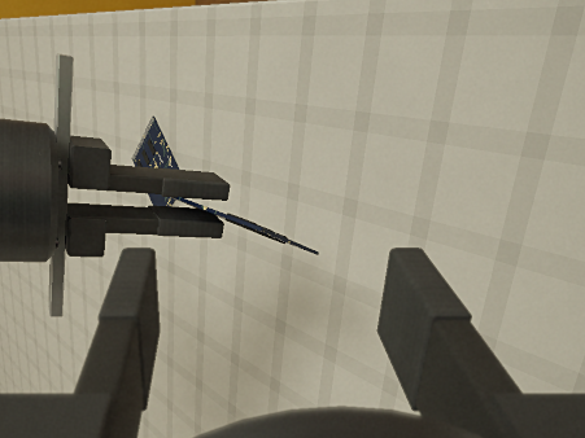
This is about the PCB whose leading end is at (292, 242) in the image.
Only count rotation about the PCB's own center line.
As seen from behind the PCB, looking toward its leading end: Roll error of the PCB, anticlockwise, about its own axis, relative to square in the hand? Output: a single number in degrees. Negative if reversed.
20

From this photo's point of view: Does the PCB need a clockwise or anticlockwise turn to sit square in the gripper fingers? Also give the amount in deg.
Anticlockwise, 20 degrees

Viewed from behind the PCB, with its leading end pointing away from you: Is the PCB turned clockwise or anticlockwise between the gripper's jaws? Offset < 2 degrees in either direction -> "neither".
Anticlockwise
